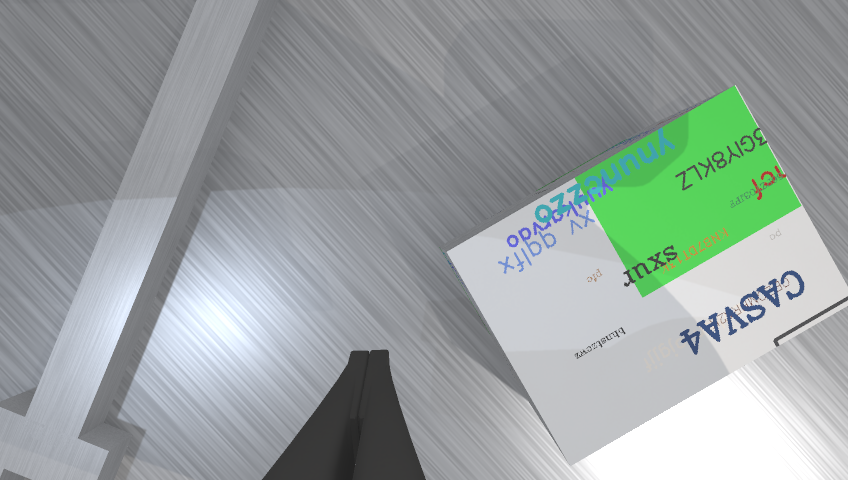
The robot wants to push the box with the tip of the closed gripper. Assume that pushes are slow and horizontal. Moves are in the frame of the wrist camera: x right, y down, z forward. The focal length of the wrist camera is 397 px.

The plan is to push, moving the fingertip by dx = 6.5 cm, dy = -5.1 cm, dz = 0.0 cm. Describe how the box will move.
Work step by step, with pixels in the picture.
The push goes from [371, 370] to [571, 212].
In the picture, it goes mostly right.
The center of mass is at [614, 269]. Projected to the push's height, it's at [636, 273].
The push's line passes above the center of mass.
Pushing right, above the center of mass, turns it clockwise.
Answer: It slides, and turns clockwise by about 30° (seen from above).
